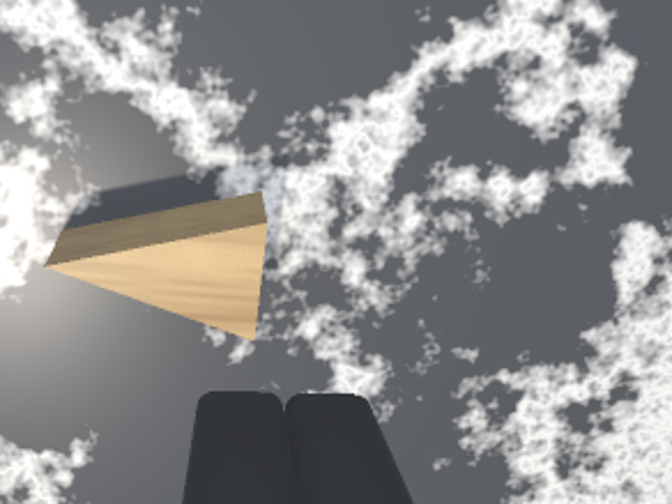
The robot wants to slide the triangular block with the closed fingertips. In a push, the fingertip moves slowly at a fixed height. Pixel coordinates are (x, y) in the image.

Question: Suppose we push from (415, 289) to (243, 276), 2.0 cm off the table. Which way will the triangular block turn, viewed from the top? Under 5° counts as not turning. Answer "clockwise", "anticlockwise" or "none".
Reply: none
